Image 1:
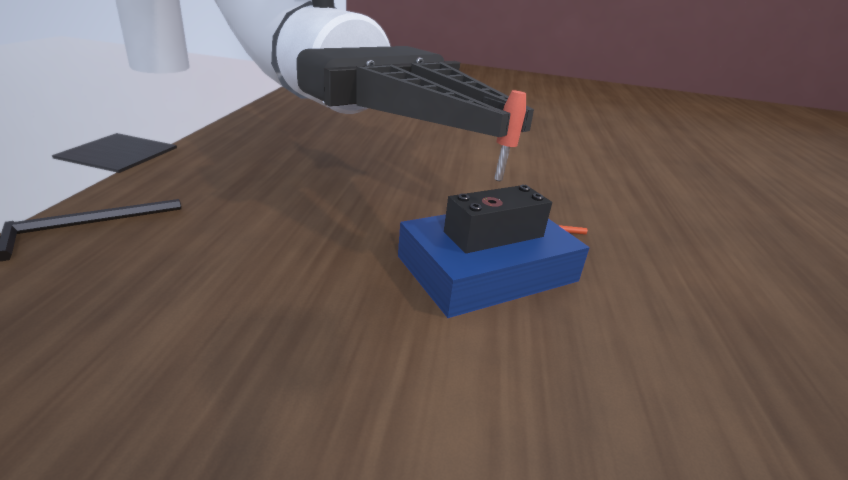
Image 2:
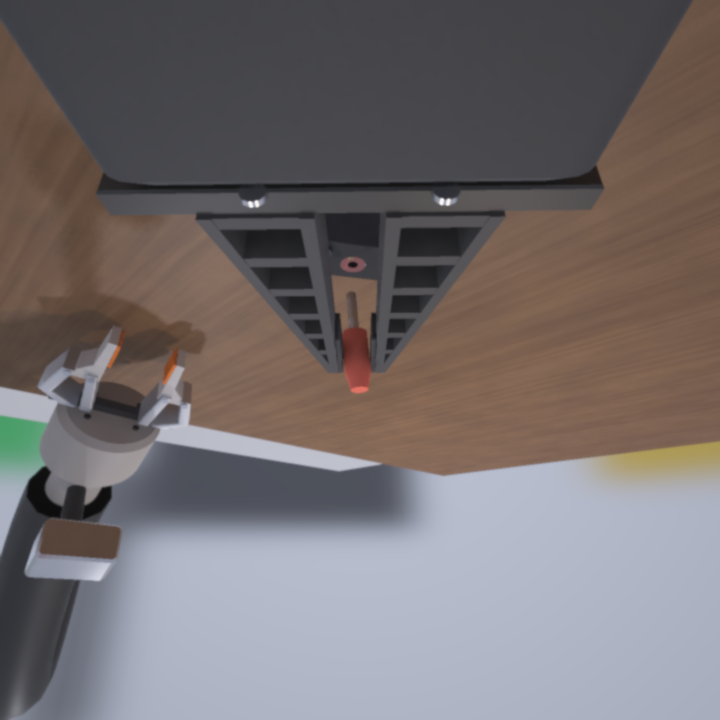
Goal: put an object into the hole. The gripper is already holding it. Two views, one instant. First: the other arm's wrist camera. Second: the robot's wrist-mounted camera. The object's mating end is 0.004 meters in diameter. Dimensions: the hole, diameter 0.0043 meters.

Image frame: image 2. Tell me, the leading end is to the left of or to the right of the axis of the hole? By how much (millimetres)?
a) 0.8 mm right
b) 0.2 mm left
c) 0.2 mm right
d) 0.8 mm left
d
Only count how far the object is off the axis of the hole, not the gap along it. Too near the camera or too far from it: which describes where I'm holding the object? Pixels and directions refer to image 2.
Too far from it.
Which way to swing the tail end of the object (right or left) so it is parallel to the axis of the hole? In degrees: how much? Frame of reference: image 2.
4 degrees left
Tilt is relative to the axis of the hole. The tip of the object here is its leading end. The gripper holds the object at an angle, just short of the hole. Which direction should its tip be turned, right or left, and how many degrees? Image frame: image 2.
Right, 4 degrees
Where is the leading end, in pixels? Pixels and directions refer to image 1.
(498, 180)
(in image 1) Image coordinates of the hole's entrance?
(492, 201)
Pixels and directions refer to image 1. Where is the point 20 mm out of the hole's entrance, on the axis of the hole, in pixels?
(499, 163)
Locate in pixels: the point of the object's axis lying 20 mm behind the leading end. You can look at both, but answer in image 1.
(507, 139)
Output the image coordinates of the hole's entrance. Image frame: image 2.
(352, 264)
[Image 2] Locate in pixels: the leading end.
(350, 293)
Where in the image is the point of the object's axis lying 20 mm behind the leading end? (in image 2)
(354, 337)
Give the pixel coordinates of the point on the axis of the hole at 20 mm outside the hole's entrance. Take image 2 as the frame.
(352, 307)
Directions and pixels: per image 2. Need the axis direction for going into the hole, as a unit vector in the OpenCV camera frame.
[-0.01, -0.92, 0.40]
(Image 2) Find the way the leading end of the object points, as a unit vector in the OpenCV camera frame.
[-0.08, -0.91, 0.40]
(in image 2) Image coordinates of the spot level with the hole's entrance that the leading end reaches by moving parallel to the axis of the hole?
(351, 267)
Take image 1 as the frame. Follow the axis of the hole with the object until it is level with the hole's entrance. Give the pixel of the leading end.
(493, 203)
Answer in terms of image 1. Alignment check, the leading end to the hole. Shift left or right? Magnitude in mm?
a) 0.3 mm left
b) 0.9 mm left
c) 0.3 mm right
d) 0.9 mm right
b
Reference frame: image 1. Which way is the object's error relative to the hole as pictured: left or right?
Right
